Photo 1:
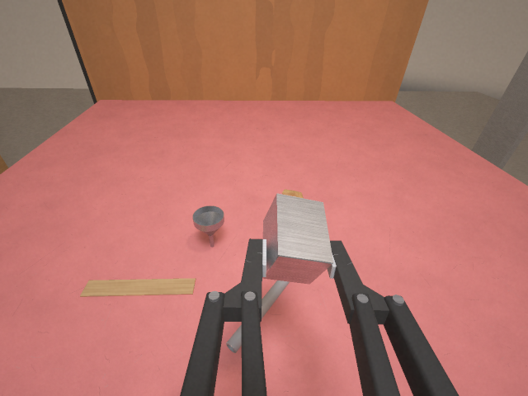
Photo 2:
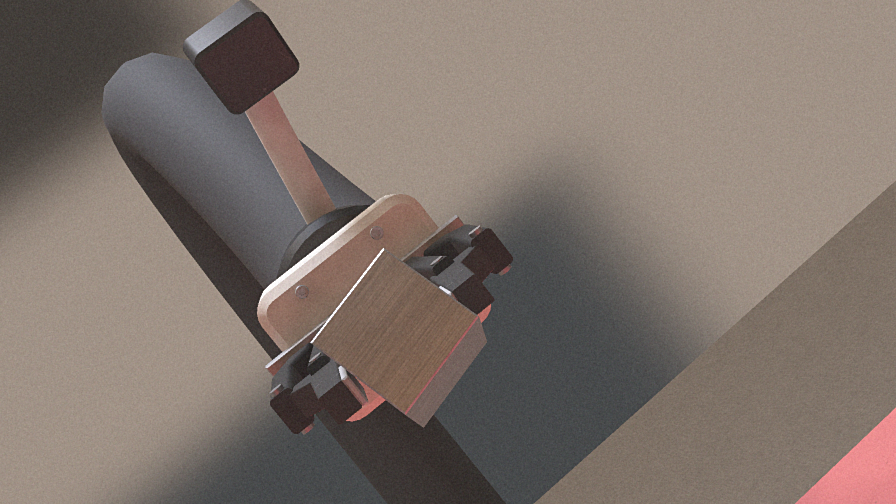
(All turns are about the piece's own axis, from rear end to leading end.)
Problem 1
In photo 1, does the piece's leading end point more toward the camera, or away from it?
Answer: Away

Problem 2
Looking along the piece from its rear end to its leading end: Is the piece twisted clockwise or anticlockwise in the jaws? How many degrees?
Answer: 15° clockwise
